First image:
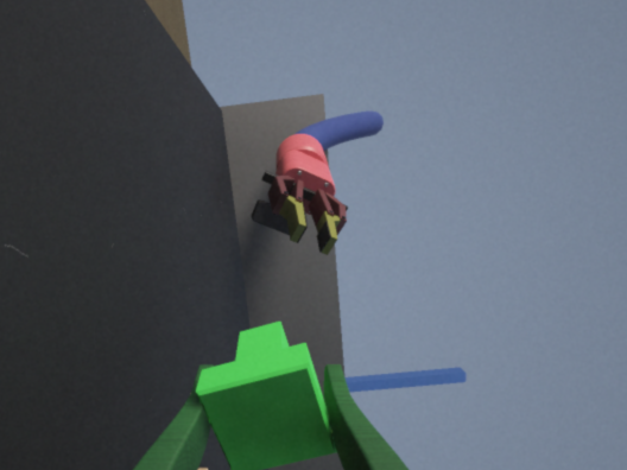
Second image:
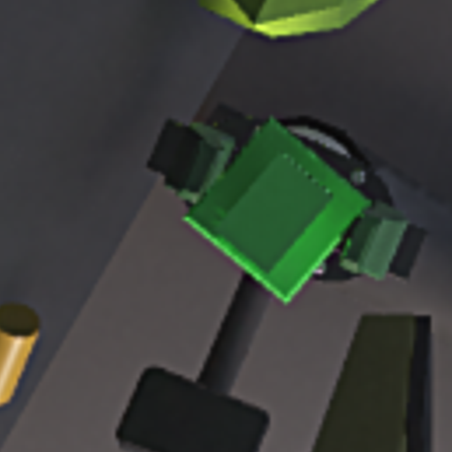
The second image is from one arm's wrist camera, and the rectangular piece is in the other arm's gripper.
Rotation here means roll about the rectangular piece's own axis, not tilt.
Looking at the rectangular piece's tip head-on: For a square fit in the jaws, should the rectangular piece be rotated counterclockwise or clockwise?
counterclockwise
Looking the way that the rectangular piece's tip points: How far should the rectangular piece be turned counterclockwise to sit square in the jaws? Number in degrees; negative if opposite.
-17
